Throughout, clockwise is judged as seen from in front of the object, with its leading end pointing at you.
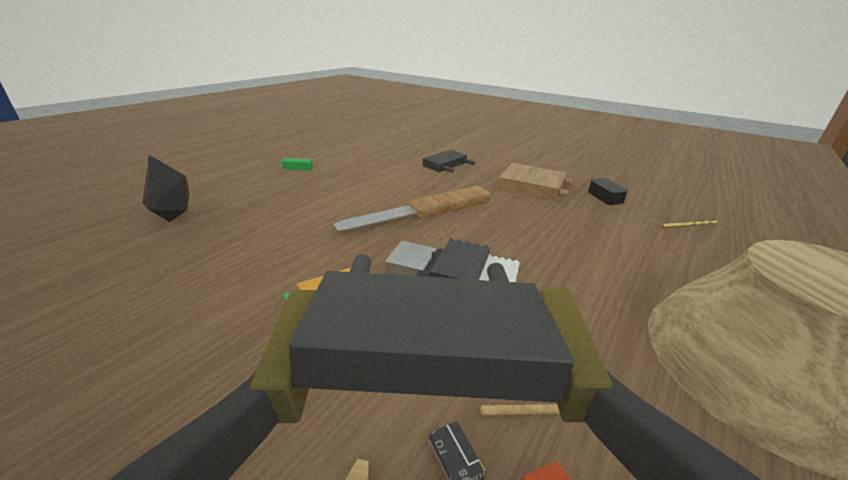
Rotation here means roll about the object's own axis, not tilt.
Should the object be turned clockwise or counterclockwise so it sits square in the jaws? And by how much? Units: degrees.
4° clockwise
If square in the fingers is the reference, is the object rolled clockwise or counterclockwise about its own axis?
counterclockwise
